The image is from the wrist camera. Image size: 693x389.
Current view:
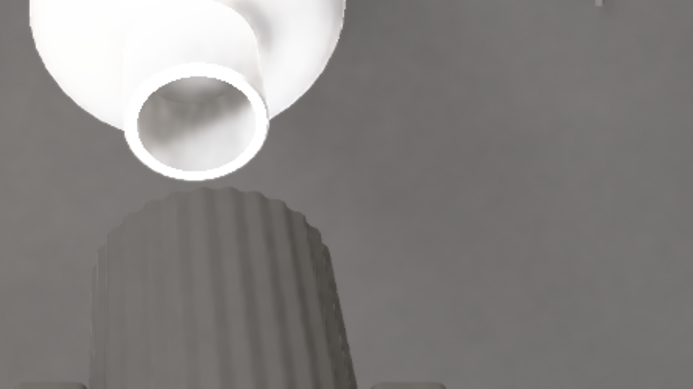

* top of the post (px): (196, 125)
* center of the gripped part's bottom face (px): (212, 279)
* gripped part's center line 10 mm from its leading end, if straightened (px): (217, 343)
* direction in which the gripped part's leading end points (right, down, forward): [0.00, -0.51, 0.86]
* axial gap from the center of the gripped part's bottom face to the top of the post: 33.9 mm

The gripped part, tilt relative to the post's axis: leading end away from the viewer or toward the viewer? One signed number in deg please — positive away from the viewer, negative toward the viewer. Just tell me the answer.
0

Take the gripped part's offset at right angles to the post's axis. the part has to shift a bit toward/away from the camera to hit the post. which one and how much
away, 2.9 mm

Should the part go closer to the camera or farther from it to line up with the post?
Farther
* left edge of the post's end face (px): (126, 130)
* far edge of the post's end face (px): (201, 179)
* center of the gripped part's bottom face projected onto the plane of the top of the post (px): (197, 108)
